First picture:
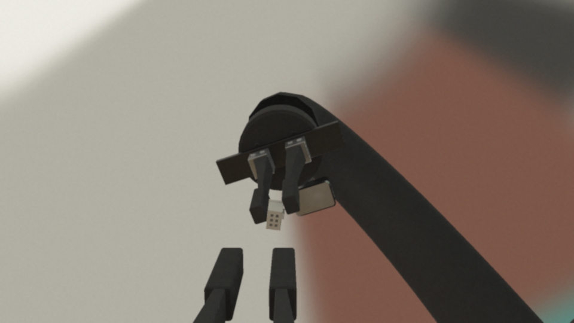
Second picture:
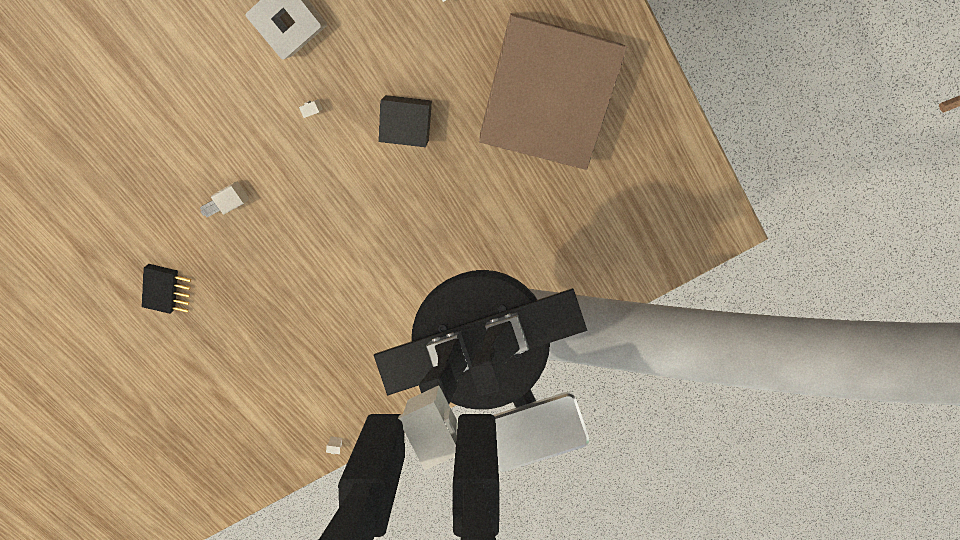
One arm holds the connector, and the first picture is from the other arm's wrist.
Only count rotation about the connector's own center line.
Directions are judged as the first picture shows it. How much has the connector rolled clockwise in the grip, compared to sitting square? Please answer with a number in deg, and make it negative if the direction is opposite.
26

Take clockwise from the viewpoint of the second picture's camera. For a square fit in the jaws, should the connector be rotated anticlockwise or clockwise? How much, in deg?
Clockwise, 26°
